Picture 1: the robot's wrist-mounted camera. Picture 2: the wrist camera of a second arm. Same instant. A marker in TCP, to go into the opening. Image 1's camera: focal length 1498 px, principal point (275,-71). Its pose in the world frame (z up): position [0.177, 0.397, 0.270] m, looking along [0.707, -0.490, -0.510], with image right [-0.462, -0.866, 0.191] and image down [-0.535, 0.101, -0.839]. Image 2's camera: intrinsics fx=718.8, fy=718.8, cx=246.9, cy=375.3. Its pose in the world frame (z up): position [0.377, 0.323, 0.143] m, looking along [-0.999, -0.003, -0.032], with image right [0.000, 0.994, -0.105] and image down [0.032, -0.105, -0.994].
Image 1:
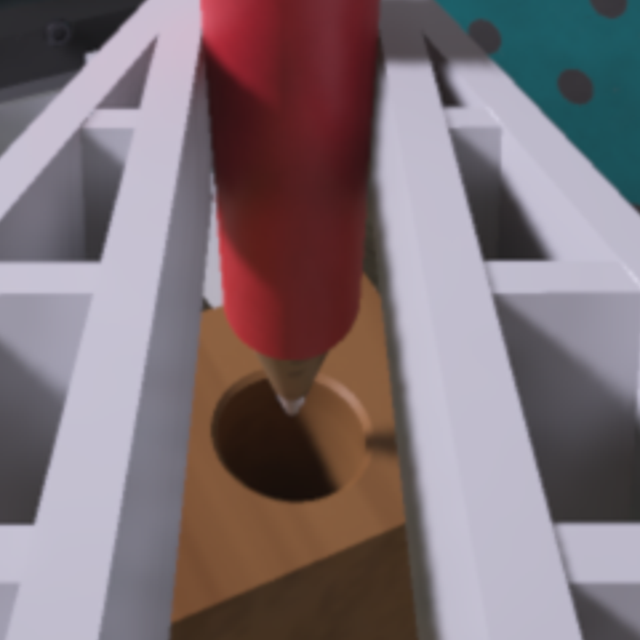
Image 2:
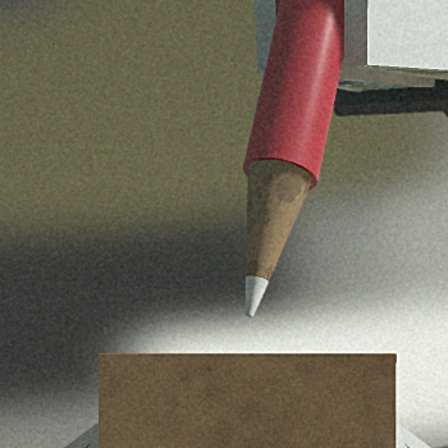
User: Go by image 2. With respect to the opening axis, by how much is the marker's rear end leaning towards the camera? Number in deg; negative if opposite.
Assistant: -10
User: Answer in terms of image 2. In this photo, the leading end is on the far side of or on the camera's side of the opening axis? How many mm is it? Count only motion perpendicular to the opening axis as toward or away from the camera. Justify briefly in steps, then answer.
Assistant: Image 2: leading end at (249,315), opening at (240,353)
Image 1: leading end at (292,408), opening at (292,432)
Let g be the gap along the axis, d the offset away from image 2's camera, and s the offset to the right in image 2
s ≈ 1.4 mm
In image 2 it looks 6.1 mm out along the axis: 1.0 g = 6.1
In image 1 it looks 2.3 mm out along the axis: 0.61 g - 0.64 d - 0.47 s = 2.3
Solving: g = 6.1 mm, d = 1.2 mm
Answer: 1.2 mm to the far side
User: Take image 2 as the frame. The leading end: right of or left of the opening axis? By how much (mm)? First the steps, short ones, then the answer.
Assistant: Leading end at (249,315), opening at (240,353)
Gap along the axis ≈ 6.1 mm
Pushed straight in, it lands at (249,353)
Its miss has a component of 8.7 px right
Scale that way ≈ 6.2 px/mm
Offset = 8.7 / 6.2 = 1.4 mm
Answer: 1.4 mm right
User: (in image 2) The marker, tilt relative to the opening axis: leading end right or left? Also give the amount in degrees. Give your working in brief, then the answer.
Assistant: Leading end at (249,315)
50 mm back along its center line: (310,37)
If it were straight, that would be at (249,2)
The difference has a component of 63.1 px right
At about 6.03 px/mm, that's 63.1 / 6.03 = 10.5 mm
Its rear end leans asin(10.5 / 50) = 12° that way, so its leading end points left
Answer: 12° left
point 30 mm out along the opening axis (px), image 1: (325,234)
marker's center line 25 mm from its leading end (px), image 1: (291,292)
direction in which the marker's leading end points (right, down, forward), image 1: [0.01, 0.66, 0.75]
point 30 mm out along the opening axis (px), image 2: (240,164)
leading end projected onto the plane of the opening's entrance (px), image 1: (286,445)
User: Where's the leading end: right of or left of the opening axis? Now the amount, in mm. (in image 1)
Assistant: 0.4 mm left
